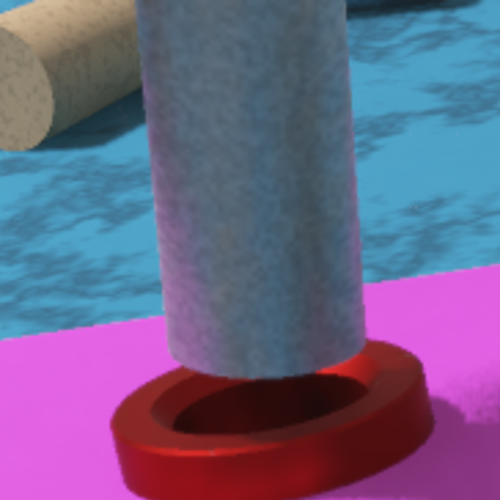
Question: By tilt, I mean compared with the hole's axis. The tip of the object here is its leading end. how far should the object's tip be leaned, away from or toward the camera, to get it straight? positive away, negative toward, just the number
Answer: -3°
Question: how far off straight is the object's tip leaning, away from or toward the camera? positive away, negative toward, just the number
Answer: +3°
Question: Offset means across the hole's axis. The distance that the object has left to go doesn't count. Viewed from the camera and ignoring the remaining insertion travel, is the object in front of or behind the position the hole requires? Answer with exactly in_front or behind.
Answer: in_front
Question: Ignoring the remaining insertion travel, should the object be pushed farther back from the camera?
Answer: Yes.
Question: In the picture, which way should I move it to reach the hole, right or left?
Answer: left
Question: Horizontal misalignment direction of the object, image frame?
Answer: right
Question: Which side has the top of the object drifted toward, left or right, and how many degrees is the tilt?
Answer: Right, 7°
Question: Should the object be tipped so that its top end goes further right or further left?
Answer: left
